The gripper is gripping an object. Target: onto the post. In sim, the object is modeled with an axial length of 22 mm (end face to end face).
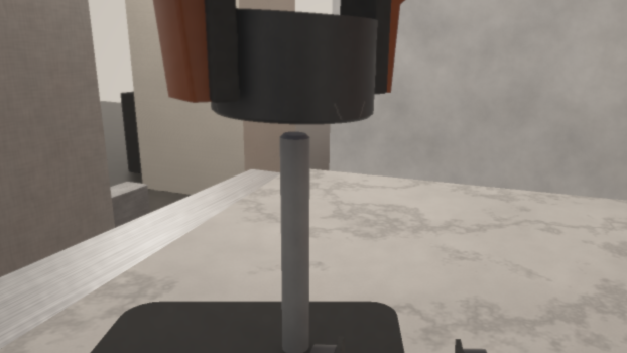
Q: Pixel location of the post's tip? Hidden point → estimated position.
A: [294, 133]

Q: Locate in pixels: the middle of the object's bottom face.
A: [294, 112]

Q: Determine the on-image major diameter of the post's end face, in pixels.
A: 23 px

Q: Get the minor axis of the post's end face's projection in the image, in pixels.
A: 4 px

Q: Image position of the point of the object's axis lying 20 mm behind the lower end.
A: [294, 22]

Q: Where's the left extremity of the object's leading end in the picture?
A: [212, 109]

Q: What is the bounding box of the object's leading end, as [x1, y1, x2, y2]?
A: [211, 102, 373, 125]

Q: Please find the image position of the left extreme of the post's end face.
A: [283, 133]

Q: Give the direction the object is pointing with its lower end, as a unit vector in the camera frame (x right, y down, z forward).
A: [-0.06, 0.96, 0.29]

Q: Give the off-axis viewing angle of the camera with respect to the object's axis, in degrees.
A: 82 degrees

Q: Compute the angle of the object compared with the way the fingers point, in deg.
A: 0 degrees

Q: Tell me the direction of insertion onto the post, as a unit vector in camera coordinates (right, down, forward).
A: [-0.06, 0.96, 0.29]

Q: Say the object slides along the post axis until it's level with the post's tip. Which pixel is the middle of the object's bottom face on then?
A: [295, 137]

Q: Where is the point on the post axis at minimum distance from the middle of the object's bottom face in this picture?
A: [294, 109]

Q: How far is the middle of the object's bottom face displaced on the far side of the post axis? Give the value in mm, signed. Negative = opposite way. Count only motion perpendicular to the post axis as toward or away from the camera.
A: -5

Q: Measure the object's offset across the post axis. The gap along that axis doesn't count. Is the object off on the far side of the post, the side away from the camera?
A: No
